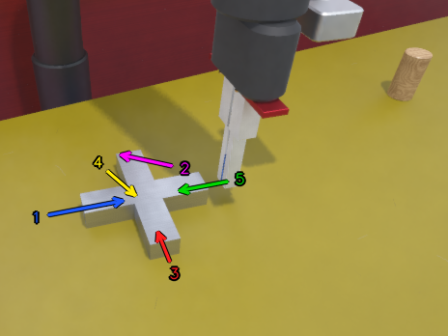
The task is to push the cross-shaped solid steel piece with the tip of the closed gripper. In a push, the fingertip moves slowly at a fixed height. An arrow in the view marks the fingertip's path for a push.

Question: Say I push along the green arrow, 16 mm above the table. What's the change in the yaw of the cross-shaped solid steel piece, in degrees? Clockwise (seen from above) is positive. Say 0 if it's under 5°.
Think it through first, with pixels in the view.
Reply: The push goes from (226, 181) to (179, 190).
In the view, it goes mostly left.
The center of mass is at (144, 199).
The push's line passes through the center of mass.
Pushing left, through the center of mass, slides it with almost no turn.
Answer: 0
